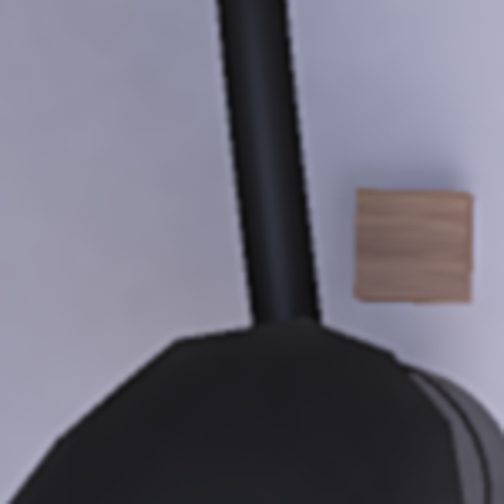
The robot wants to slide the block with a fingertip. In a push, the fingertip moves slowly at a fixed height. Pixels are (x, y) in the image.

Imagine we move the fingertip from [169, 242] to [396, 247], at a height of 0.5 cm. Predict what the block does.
It slides along with almost no turn.
